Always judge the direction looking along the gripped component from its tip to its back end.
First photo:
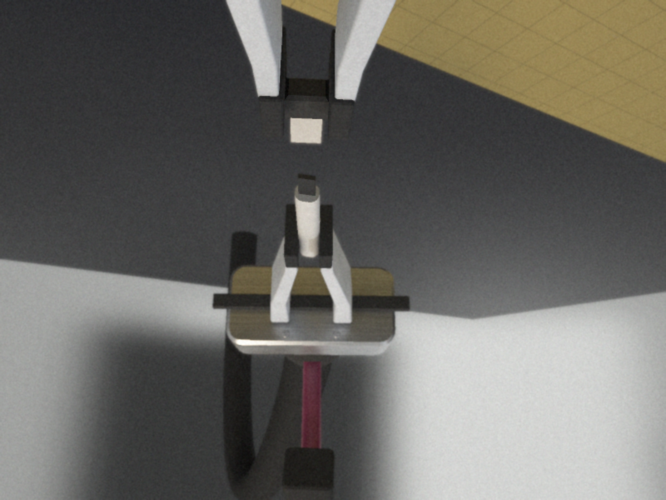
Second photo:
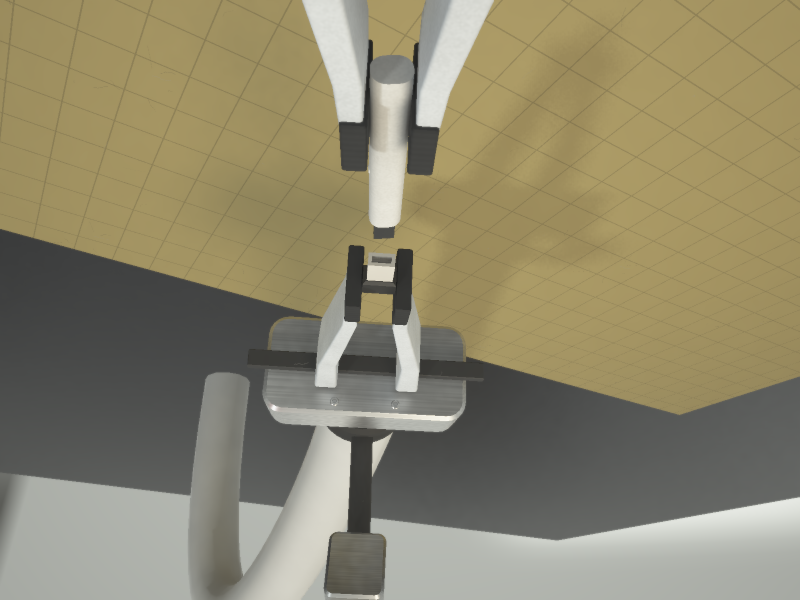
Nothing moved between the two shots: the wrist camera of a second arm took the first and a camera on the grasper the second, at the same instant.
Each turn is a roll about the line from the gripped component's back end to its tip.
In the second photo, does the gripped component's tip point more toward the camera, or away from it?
away
